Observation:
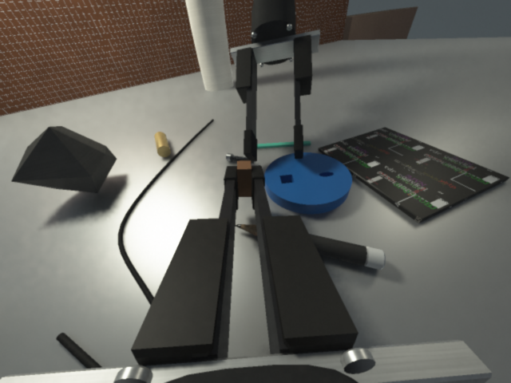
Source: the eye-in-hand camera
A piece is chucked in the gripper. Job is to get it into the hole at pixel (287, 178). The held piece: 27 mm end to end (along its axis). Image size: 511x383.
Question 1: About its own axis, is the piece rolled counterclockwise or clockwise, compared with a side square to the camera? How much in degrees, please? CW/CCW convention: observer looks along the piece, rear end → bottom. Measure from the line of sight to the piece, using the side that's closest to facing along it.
Can't tell exactly from this view: probably between 28° clockwise and 5° counterclockwise. A closer look or another angle would help.
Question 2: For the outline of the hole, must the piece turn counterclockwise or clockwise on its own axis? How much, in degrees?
Can't tell exactly from this view: somewhere between 21° clockwise and 13° counterclockwise. A closer look or another angle would help.
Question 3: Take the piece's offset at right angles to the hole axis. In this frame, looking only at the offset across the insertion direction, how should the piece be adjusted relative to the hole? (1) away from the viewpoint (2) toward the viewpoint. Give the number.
1
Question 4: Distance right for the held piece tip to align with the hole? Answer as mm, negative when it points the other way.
36.0
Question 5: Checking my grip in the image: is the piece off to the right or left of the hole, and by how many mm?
Left, 36.0 mm
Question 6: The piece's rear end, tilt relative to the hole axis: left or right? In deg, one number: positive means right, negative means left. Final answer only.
7
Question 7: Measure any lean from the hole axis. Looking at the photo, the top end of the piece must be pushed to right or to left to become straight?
left
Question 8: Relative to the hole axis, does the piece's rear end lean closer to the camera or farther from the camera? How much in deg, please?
2° closer
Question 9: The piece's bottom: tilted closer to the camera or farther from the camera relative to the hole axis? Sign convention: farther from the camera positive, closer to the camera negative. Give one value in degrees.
2
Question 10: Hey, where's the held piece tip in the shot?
[244, 192]
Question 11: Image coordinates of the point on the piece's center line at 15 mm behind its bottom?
[244, 178]
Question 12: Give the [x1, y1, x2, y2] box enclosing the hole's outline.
[279, 174, 294, 183]
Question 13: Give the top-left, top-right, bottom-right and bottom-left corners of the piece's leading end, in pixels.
[238, 188], [250, 188], [251, 197], [238, 197]
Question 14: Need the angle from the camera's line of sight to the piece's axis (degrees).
45
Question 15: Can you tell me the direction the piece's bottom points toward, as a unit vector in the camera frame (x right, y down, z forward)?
[-0.02, 0.71, 0.70]
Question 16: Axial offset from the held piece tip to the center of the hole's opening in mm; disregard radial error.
5.3 mm
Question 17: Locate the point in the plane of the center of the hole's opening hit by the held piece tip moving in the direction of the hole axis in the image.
[245, 197]
